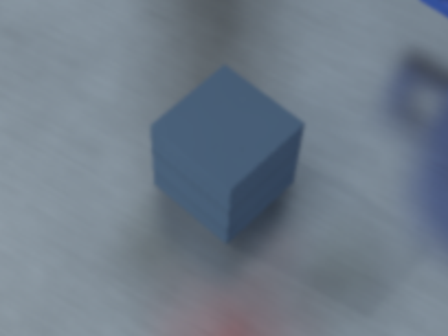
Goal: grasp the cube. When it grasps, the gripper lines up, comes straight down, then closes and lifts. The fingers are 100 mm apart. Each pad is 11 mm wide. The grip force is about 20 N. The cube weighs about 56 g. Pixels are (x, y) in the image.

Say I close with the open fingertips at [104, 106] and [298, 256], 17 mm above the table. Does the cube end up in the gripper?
Yes.
